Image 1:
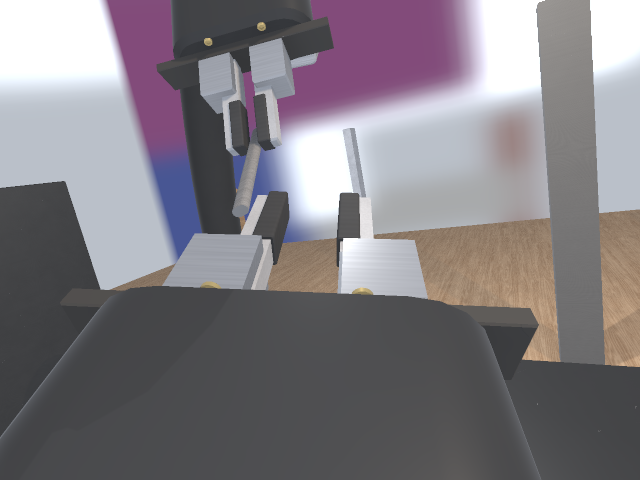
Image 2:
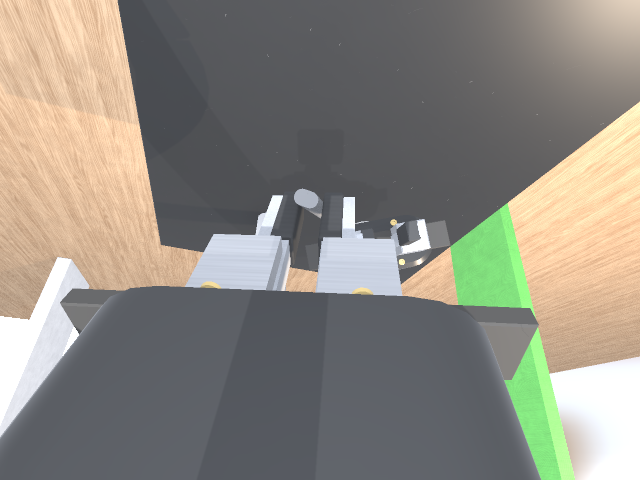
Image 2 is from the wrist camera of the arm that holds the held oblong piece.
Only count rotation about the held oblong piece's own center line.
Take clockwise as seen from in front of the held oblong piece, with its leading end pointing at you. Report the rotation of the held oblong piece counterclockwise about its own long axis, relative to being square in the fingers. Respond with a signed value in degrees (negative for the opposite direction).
19

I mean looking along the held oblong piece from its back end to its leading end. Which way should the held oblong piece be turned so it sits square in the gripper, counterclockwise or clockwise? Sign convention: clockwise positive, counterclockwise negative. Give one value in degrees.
-19

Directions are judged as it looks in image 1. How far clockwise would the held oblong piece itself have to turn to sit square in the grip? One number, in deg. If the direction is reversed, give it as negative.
19

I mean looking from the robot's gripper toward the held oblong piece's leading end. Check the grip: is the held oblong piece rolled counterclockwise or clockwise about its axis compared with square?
Clockwise
